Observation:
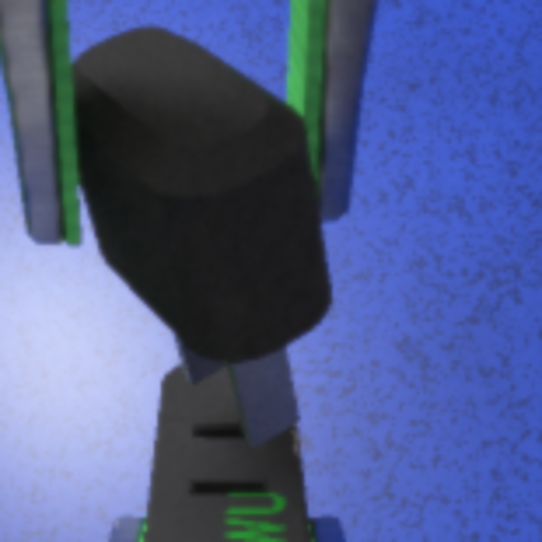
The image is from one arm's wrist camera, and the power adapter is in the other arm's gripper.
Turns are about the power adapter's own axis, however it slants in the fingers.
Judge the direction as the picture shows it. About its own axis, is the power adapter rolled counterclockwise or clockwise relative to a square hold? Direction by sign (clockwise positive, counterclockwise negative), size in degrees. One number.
-23.9
